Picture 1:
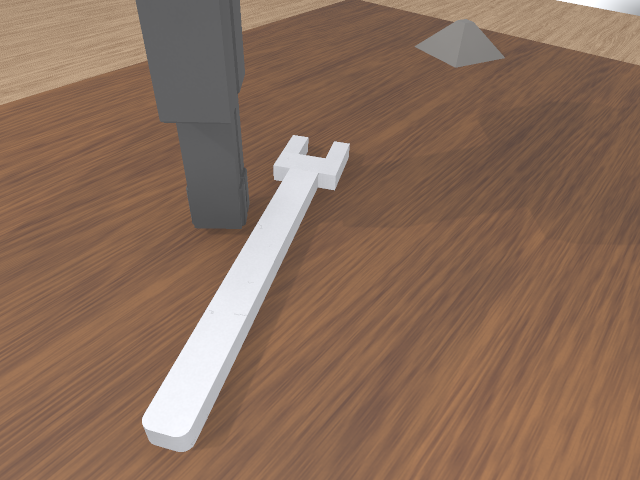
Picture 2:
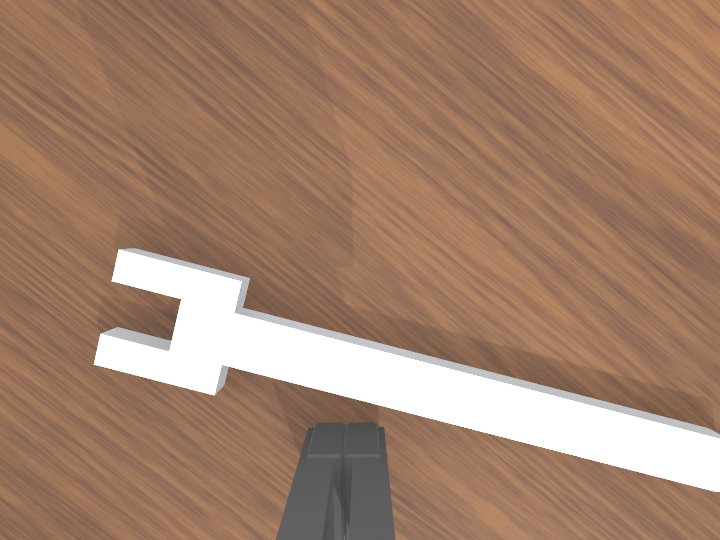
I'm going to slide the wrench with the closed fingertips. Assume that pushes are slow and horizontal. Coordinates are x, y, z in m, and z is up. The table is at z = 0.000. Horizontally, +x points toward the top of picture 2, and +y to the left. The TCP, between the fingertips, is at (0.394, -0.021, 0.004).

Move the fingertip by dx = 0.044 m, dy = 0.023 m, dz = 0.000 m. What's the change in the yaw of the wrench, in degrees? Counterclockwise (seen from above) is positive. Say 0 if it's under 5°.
-16
